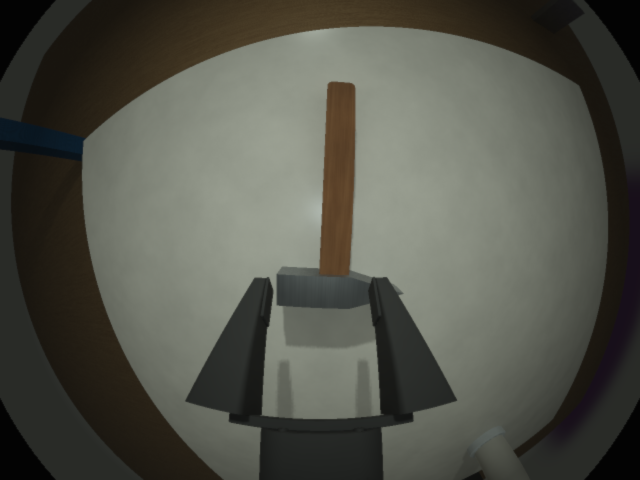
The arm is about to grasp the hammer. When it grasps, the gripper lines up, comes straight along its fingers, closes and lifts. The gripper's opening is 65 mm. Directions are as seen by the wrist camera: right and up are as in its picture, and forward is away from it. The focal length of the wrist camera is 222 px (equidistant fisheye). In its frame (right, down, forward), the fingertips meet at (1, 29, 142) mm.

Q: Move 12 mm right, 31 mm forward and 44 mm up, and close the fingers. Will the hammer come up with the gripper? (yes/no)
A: yes

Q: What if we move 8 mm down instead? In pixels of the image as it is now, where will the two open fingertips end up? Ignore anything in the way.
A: (272, 295) and (369, 295)

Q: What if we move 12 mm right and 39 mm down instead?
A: (290, 337) and (383, 335)

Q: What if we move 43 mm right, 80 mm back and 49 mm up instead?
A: (359, 173) and (514, 189)

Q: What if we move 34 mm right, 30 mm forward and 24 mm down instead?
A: (322, 306) and (400, 303)
